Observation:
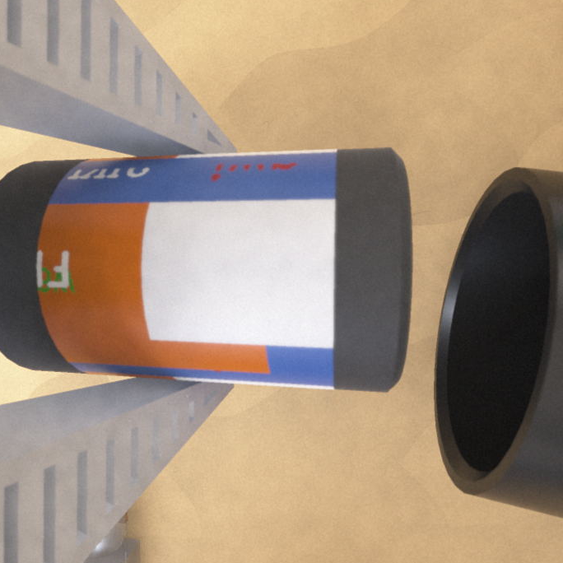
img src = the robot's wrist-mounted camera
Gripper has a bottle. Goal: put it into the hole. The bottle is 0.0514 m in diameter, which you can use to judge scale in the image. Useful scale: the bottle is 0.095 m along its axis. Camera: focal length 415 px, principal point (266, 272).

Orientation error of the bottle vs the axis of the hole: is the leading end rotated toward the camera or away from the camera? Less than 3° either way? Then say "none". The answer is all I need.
none

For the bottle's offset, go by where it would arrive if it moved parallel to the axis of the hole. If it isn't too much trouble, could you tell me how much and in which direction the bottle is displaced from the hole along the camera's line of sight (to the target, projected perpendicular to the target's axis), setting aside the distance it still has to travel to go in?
5.9 mm away from the camera

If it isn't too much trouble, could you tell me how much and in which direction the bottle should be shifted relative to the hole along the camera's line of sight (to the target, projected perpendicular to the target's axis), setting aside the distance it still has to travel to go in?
5.9 mm toward the camera

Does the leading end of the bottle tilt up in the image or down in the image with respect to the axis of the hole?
Up

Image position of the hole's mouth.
(475, 325)

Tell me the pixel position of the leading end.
(394, 270)

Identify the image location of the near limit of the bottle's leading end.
(412, 266)

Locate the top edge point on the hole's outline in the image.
(499, 193)

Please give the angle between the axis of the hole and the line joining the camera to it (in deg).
73°

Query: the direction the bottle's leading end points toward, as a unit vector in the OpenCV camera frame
[0.98, 0.01, -0.18]

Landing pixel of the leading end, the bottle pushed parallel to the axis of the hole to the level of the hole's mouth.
(473, 283)
